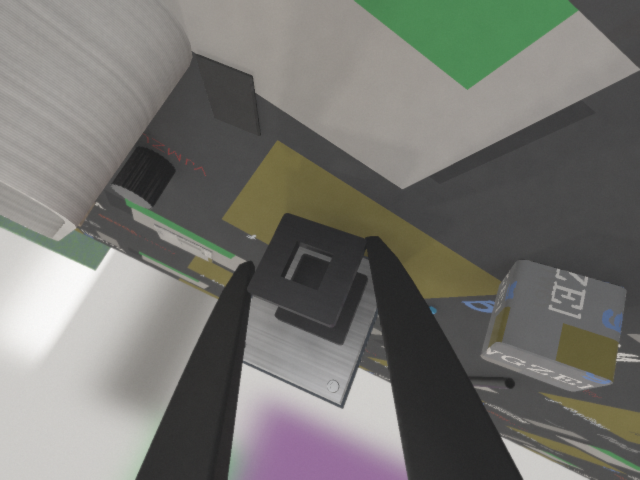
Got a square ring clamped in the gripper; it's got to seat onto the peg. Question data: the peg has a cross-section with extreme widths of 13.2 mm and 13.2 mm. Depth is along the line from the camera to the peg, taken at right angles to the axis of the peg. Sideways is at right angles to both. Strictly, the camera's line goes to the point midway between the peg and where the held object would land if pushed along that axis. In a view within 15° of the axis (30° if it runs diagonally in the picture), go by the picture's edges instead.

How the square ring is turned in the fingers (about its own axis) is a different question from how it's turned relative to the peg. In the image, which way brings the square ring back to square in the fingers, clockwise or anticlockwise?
anticlockwise
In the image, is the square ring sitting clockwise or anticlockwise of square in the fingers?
clockwise
